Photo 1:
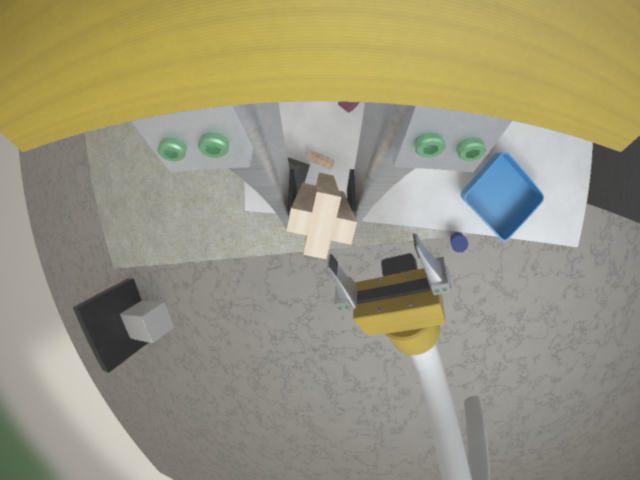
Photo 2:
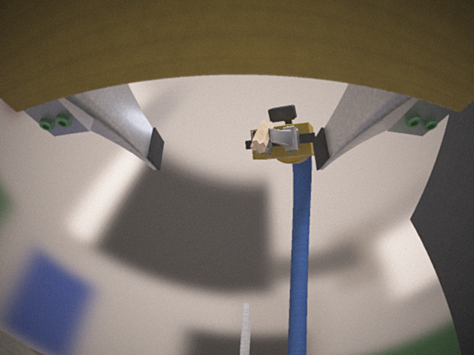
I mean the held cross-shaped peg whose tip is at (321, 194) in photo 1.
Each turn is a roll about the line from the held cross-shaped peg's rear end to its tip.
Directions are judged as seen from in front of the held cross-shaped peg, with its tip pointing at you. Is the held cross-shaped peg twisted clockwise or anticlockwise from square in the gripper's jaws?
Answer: anticlockwise
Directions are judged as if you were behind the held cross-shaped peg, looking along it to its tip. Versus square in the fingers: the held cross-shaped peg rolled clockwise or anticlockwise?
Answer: clockwise
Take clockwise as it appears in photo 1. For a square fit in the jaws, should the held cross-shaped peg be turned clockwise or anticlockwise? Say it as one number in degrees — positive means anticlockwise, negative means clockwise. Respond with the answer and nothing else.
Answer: 12
